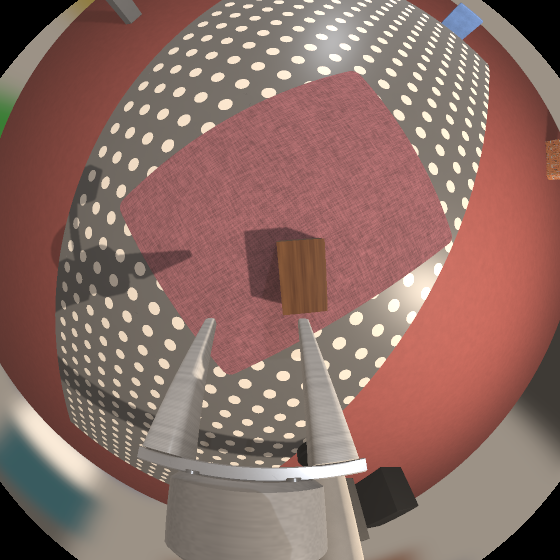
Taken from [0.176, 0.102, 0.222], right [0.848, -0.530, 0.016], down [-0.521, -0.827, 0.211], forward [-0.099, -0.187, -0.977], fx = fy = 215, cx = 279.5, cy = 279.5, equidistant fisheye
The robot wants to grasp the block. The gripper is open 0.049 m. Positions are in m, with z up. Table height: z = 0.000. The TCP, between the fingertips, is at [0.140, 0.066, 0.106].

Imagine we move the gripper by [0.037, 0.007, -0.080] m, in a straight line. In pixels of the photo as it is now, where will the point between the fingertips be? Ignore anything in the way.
[293, 260]

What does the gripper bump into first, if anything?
The block

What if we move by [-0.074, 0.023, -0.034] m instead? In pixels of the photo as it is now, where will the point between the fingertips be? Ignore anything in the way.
[172, 324]

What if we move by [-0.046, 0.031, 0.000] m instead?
[170, 316]

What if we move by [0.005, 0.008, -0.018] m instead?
[257, 298]

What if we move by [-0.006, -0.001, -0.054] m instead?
[256, 300]
